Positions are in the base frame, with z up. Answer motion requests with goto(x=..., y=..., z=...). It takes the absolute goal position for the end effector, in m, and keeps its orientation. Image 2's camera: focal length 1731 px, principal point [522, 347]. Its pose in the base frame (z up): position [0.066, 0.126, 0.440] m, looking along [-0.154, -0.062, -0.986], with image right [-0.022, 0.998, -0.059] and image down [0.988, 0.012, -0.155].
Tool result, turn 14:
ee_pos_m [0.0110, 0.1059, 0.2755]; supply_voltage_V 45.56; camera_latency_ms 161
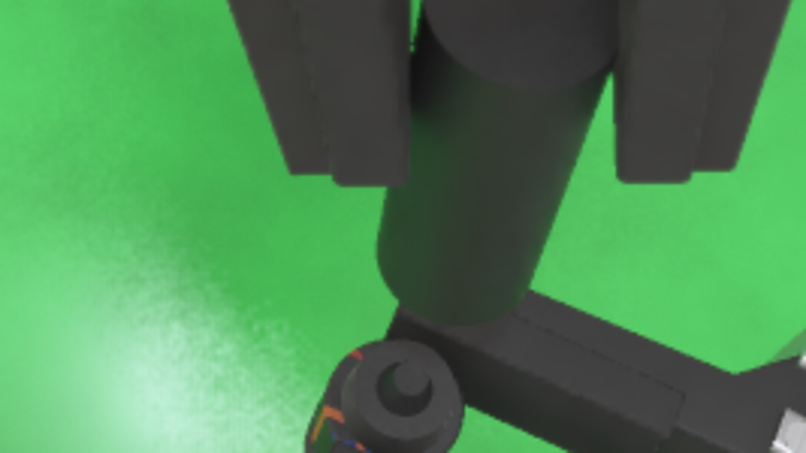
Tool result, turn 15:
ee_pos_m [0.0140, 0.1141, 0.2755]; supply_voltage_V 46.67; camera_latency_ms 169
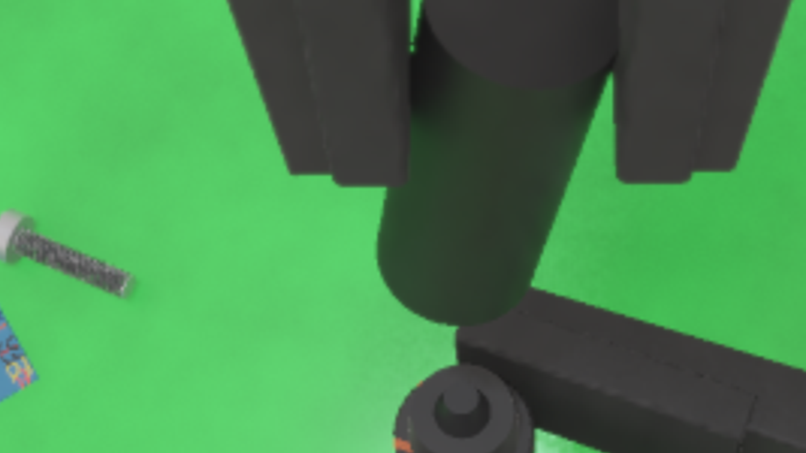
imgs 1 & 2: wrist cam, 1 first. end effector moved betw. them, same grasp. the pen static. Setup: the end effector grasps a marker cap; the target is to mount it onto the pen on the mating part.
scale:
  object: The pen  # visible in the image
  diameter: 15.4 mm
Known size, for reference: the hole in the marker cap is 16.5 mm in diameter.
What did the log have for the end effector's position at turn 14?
[0.0110, 0.1059, 0.2755]
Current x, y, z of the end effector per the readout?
[0.0140, 0.1141, 0.2755]
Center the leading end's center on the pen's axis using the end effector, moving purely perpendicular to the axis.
goto(x=0.0201, y=0.1141, z=0.2771)
